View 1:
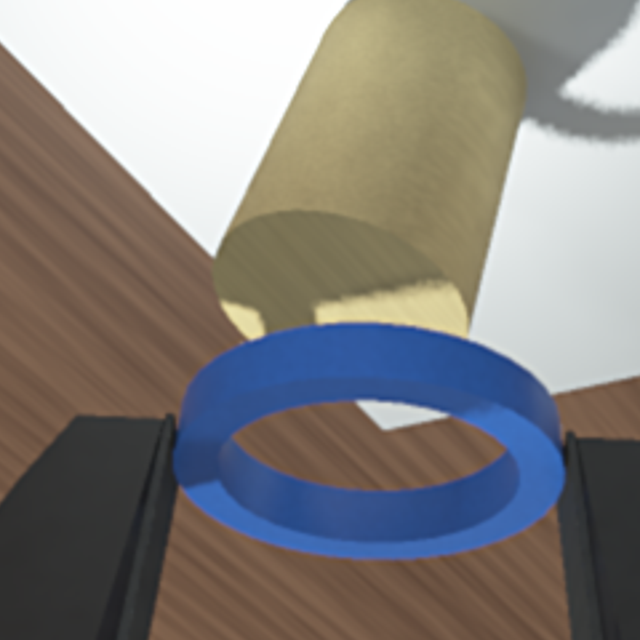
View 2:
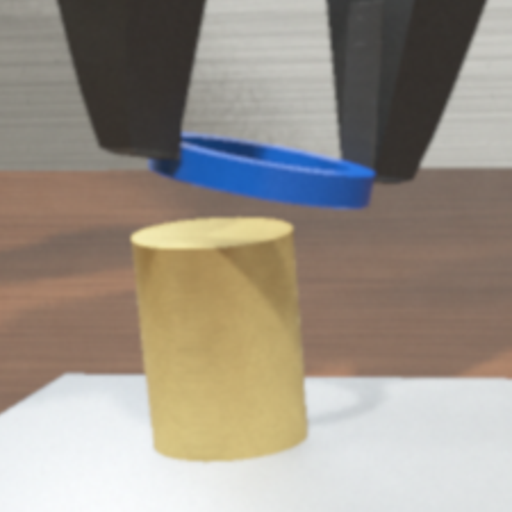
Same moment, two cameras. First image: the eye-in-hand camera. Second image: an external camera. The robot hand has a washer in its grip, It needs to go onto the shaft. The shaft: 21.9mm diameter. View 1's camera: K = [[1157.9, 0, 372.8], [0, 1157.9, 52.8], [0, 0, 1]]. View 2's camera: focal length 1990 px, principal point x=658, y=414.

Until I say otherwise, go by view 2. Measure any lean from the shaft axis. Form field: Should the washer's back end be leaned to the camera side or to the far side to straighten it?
The back end should be leaned 3° to the camera side.

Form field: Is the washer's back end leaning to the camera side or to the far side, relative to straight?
The back end leans 3° to the far side.

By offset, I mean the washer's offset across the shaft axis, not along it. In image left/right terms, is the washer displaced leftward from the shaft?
No

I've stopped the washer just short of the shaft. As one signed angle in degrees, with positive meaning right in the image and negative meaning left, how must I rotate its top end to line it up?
-14°

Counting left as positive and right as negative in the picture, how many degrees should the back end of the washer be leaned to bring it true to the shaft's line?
14°

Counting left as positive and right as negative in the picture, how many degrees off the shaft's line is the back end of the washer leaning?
-14°

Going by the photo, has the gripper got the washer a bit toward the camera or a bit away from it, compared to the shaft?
A bit toward the camera, 2 mm.

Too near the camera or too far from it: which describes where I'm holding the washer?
Too near the camera.
